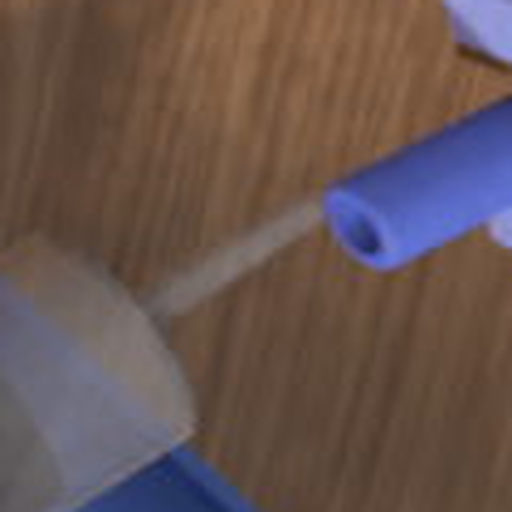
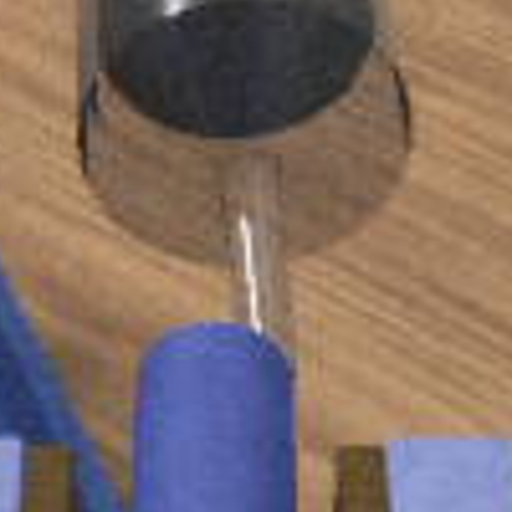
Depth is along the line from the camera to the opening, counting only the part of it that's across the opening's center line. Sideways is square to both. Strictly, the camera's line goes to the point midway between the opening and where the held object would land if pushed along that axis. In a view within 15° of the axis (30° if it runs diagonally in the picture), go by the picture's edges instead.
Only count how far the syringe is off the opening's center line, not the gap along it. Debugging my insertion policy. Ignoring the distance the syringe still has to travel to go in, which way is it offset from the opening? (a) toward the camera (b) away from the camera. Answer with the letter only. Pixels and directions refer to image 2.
b
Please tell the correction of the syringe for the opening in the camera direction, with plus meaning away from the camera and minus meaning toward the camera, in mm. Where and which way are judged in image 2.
-1.7 mm
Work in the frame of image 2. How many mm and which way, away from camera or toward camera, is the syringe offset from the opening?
1.7 mm away from the camera.
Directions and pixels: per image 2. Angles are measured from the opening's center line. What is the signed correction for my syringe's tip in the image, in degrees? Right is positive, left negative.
-4°
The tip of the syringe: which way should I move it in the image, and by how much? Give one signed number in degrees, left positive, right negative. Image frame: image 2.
4°
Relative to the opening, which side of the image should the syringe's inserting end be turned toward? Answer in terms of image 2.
Left
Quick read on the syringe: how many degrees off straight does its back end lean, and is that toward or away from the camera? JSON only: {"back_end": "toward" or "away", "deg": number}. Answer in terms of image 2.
{"back_end": "toward", "deg": 4}
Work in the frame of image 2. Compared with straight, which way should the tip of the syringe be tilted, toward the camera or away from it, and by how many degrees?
Toward the camera, 4°
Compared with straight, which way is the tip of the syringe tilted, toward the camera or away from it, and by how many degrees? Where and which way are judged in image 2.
Away from the camera, 4°
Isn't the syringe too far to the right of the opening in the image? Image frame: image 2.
Yes
